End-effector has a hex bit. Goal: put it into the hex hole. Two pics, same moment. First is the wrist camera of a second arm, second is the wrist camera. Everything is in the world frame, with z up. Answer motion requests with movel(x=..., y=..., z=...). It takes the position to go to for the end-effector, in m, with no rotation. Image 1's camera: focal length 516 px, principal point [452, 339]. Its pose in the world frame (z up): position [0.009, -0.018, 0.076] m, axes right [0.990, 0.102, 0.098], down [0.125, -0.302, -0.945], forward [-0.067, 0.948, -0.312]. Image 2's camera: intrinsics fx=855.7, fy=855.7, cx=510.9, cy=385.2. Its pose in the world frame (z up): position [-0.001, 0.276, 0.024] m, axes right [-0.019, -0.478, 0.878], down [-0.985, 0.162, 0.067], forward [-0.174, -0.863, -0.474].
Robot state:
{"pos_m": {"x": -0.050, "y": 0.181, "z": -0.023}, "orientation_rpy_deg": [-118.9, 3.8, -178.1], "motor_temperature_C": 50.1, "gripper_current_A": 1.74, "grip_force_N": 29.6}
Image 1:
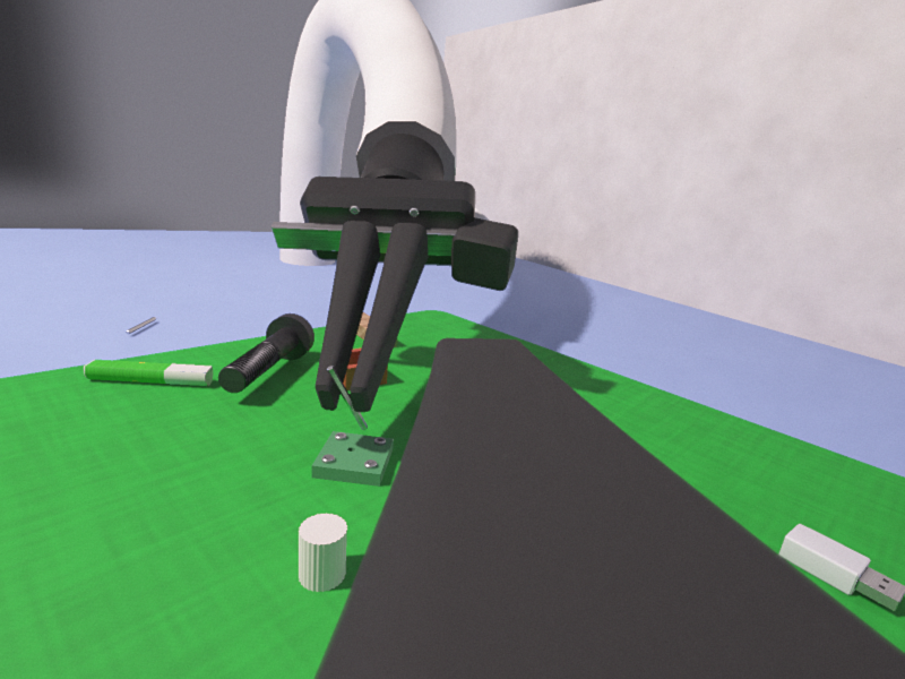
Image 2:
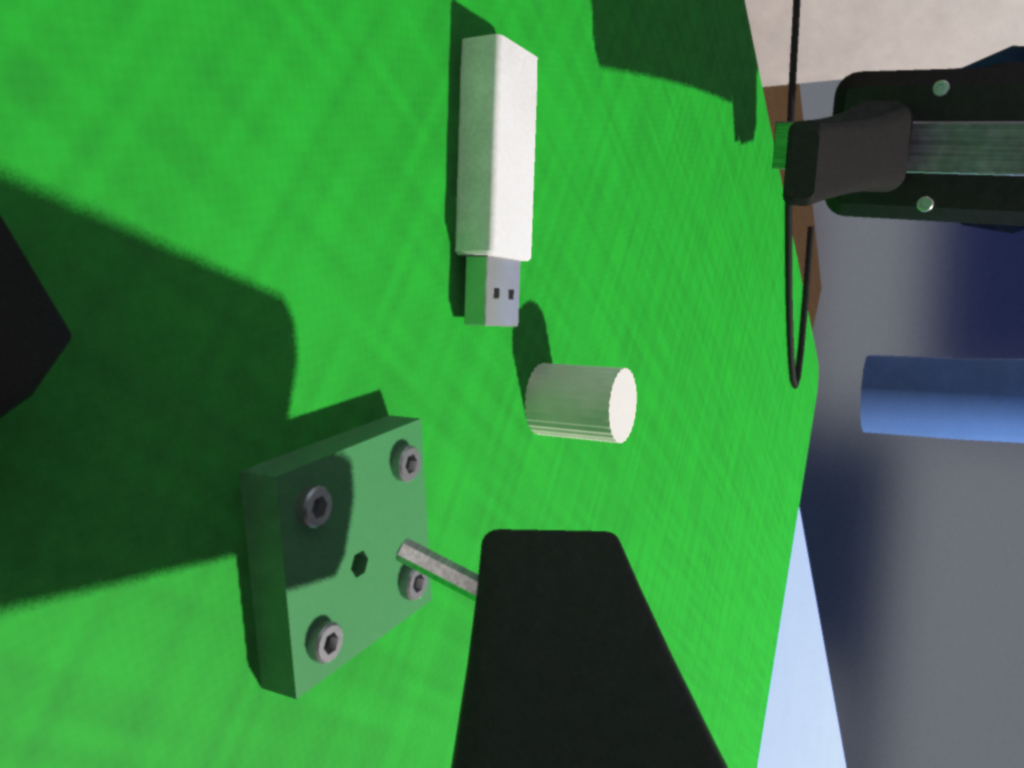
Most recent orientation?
[-118.9, 3.8, -178.1]
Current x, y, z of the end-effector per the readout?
{"x": -0.050, "y": 0.181, "z": -0.023}
